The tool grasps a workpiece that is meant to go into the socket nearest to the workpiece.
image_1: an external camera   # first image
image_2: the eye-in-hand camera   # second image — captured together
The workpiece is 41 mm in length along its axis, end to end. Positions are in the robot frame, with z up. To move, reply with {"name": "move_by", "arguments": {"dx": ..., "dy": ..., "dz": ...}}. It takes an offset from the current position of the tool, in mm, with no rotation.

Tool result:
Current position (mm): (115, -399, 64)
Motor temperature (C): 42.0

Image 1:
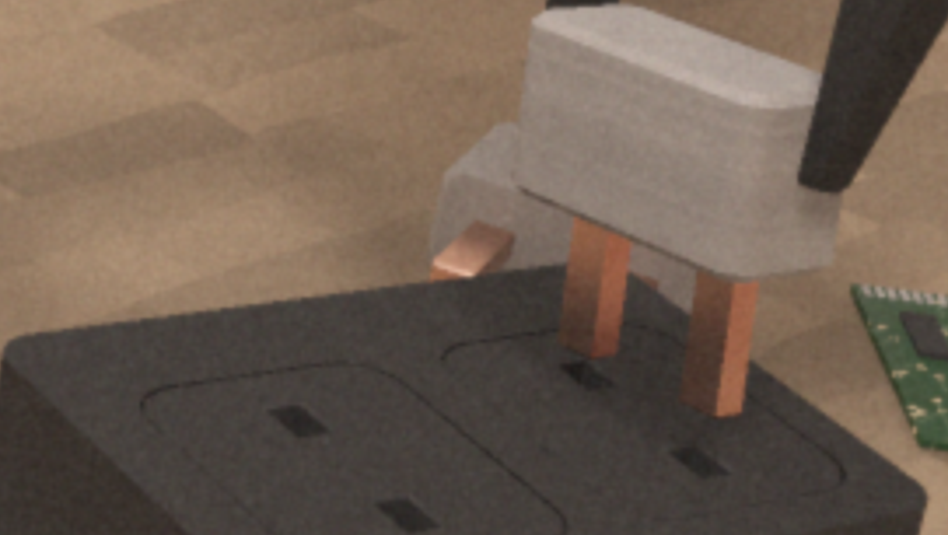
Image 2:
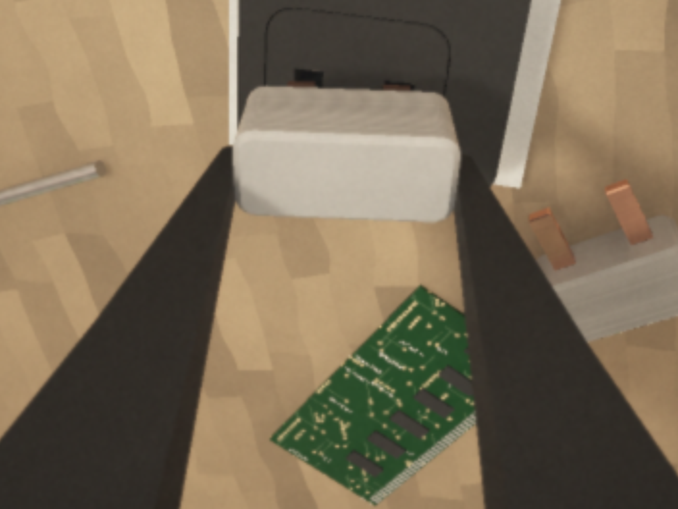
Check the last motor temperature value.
42.0 C
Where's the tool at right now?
(115, -399, 64)
